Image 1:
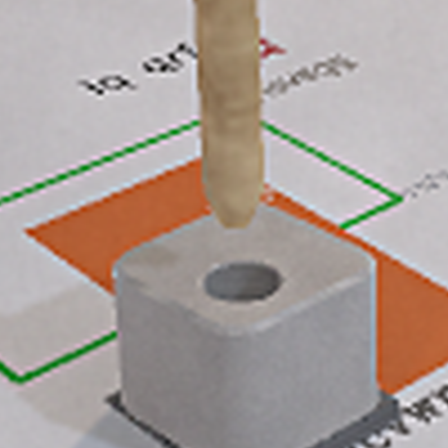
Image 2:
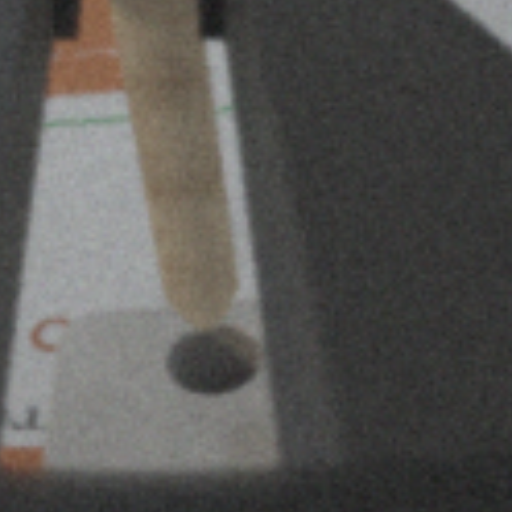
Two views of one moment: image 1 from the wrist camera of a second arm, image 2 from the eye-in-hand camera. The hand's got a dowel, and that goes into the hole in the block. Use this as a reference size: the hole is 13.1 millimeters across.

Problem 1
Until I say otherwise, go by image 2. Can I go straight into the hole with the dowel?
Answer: Yes. It's lined up and straight, so guide it straight in.

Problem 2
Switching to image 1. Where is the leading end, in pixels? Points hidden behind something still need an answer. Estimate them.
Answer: (235, 221)

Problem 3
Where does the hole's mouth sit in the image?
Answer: (241, 280)

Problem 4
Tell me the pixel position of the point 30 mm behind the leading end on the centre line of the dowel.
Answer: (228, 53)

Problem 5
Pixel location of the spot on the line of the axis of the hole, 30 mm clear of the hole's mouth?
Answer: (234, 116)

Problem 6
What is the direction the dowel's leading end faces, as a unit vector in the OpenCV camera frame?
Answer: [0.06, 0.94, 0.34]

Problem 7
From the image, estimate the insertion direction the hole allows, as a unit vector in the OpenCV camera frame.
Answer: [0.06, 0.94, 0.34]

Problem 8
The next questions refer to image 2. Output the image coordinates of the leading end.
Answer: (205, 316)

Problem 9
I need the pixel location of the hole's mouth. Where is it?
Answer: (215, 358)

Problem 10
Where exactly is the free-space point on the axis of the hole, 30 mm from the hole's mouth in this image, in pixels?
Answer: (190, 210)

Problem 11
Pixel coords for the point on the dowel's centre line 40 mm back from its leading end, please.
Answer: (169, 90)

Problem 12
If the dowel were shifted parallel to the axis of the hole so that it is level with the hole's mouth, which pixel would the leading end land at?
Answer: (213, 364)

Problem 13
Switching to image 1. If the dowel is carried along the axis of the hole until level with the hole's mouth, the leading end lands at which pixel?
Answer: (237, 278)
